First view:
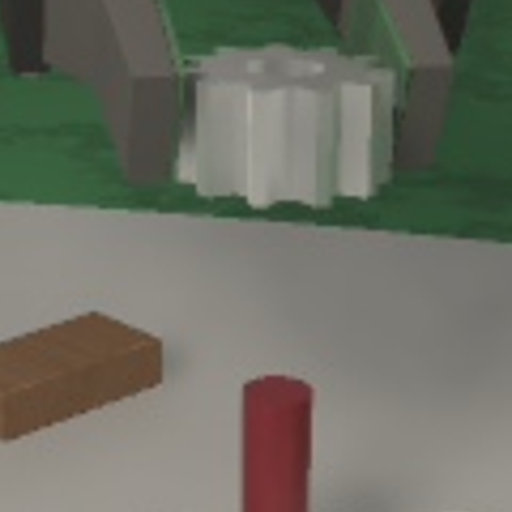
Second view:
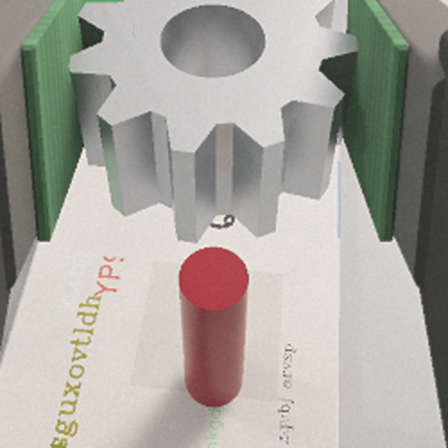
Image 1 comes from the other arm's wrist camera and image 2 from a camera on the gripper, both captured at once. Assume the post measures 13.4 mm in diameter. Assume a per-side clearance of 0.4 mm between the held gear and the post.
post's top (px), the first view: (277, 390)
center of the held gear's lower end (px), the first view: (282, 174)
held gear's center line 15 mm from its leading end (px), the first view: (283, 93)
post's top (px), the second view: (213, 277)
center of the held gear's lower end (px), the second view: (213, 133)
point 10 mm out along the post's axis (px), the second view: (213, 249)
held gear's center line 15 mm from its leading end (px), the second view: (212, 64)
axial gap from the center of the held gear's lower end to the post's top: 42.3 mm
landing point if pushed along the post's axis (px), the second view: (213, 275)
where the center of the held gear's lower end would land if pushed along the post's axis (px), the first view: (278, 390)
